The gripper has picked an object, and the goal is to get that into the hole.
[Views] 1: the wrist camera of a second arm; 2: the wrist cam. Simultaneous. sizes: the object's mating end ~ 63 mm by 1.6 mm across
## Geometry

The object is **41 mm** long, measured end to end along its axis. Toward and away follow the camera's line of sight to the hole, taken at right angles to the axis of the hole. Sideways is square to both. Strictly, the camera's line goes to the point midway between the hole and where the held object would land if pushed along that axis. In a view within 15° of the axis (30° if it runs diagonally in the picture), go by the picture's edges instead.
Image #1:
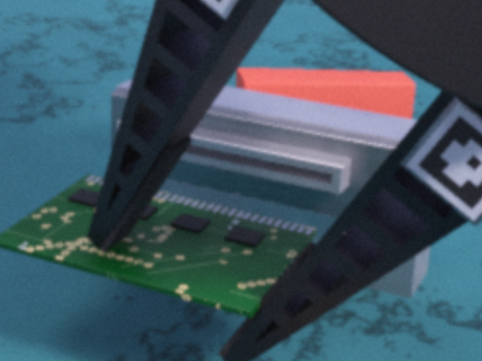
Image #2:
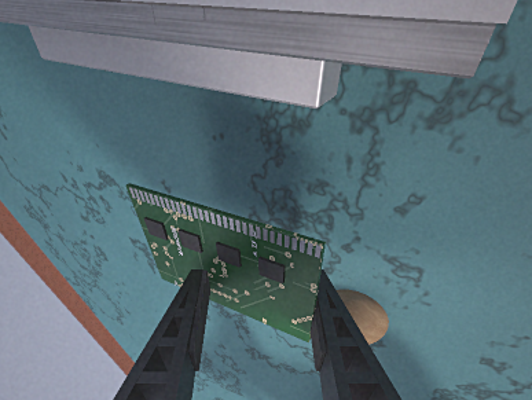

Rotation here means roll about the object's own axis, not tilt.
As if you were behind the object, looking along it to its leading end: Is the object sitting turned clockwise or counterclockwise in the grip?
Counterclockwise
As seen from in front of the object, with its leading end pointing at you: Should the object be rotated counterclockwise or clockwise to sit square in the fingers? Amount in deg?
Counterclockwise, 30 degrees
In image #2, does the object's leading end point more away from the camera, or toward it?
Toward
